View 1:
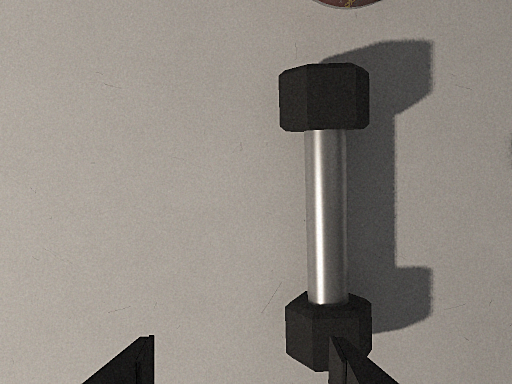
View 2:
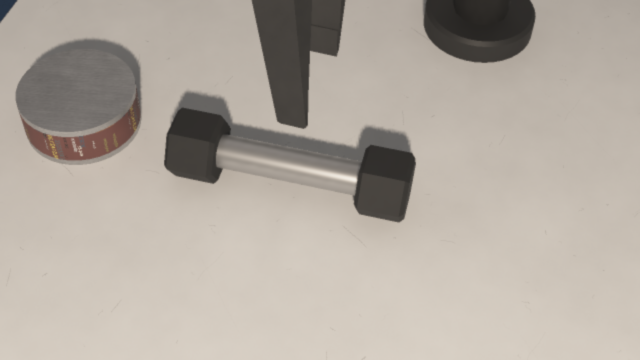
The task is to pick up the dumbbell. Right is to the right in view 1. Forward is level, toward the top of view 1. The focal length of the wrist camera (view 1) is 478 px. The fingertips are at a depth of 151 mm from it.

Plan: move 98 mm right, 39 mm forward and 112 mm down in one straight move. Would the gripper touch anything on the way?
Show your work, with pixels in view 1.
Path of the gripper's tip: (242, 359) to (422, 197)
Height above the table: 151 mm to 39 mm
Nothing is in the way.
Answer: No.
